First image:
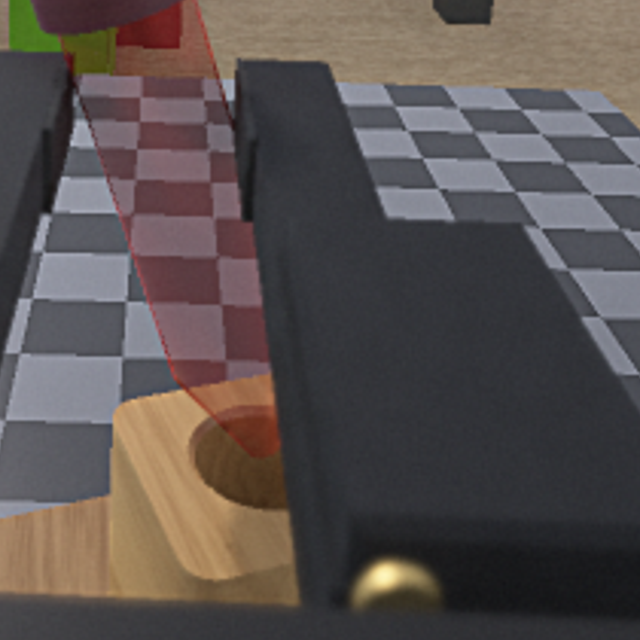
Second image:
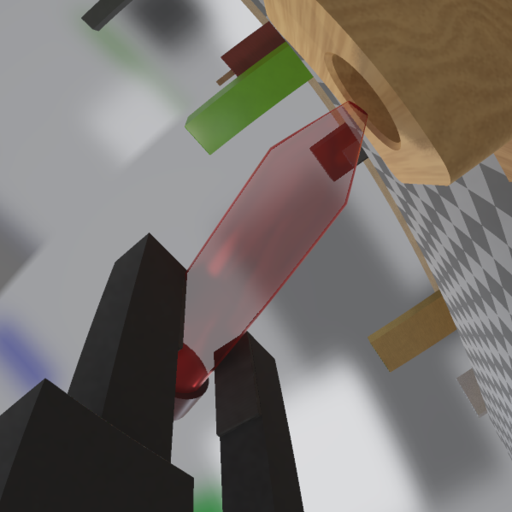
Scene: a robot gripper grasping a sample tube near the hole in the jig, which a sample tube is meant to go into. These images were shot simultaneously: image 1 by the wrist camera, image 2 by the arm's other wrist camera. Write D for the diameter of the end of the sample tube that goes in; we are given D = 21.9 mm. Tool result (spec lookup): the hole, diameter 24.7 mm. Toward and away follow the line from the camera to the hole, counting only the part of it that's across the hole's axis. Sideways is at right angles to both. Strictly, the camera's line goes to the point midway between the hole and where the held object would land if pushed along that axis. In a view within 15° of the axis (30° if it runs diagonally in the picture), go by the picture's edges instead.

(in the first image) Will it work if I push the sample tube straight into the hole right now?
No. Swing the sample tube's rear end 18 deg to the right and 4 deg further from the camera, pivoting on its tip. Then slide it straight in.
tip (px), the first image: [263, 447]
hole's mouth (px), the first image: [266, 454]
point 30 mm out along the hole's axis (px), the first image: [276, 301]
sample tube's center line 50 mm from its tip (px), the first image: [183, 195]
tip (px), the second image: [358, 107]
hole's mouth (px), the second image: [362, 101]
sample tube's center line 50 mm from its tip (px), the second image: [236, 273]
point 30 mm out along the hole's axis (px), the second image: [259, 176]
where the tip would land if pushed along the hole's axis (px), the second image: [364, 103]
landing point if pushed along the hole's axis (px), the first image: [263, 456]
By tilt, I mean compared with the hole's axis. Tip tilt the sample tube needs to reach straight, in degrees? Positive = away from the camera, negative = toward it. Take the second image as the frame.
+4°
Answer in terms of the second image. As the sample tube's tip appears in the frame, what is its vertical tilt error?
Tip tilted up
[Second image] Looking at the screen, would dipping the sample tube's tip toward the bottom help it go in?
Yes
